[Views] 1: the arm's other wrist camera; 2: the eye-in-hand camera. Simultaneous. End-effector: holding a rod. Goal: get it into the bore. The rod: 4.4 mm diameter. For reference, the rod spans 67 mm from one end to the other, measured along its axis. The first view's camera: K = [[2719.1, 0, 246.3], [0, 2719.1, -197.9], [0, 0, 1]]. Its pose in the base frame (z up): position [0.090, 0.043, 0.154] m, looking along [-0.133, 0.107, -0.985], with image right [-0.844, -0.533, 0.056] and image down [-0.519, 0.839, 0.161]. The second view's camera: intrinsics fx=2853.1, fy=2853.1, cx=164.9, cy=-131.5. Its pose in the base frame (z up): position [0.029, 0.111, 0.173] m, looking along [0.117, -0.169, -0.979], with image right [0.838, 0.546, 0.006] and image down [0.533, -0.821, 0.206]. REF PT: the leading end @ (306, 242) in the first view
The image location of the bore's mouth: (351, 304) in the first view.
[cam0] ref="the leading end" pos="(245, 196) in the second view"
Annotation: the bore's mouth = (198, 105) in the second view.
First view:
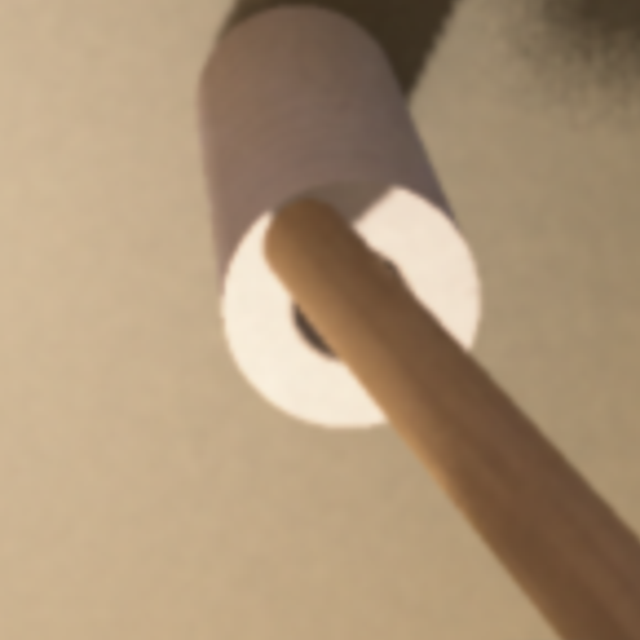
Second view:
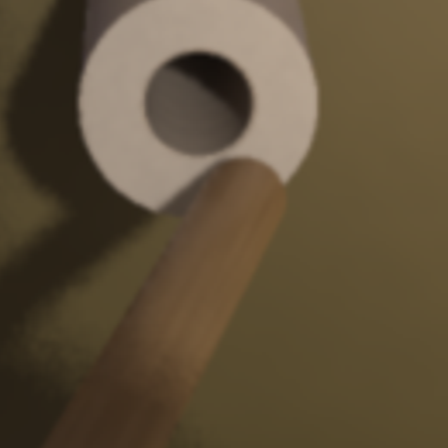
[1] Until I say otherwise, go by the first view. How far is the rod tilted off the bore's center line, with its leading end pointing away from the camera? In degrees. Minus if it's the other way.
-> -4
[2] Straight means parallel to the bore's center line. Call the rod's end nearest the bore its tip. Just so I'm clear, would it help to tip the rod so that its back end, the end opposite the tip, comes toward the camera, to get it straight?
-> Yes
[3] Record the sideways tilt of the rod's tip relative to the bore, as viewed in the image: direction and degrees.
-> Left, 11°
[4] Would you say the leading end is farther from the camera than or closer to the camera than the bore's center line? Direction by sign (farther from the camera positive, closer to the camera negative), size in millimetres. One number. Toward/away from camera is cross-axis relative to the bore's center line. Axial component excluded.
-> -4.6
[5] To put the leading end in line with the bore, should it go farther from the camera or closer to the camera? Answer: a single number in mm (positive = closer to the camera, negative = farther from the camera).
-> -4.6
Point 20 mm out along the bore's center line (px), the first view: (396, 467)
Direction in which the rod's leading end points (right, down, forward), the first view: [-0.25, -0.17, 0.95]
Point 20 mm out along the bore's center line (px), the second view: (206, 228)
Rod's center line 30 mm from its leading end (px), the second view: (128, 406)
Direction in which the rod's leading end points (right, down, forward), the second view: [0.19, -0.19, 0.96]
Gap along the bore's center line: 2.8 mm
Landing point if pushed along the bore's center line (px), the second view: (243, 180)
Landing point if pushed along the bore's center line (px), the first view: (301, 224)
